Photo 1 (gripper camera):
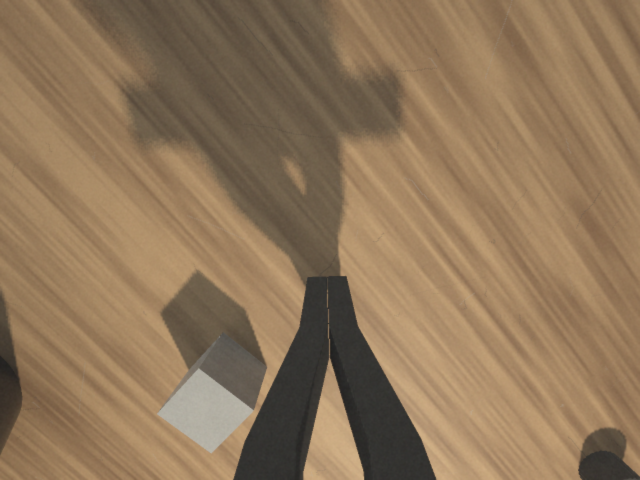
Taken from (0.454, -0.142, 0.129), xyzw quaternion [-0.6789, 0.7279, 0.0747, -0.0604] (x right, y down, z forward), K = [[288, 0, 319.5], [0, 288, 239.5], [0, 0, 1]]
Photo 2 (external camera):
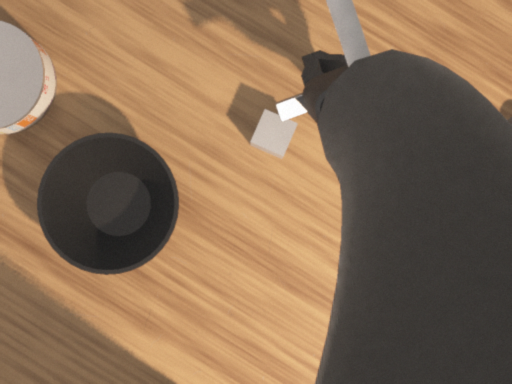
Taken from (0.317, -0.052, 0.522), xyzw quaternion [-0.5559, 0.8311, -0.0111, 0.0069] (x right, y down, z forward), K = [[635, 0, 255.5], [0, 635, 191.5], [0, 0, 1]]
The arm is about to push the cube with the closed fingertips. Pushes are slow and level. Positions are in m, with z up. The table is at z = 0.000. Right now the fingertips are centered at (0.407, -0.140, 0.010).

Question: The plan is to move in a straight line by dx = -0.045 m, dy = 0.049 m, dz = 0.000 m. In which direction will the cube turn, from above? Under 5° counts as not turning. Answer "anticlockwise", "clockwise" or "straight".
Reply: clockwise
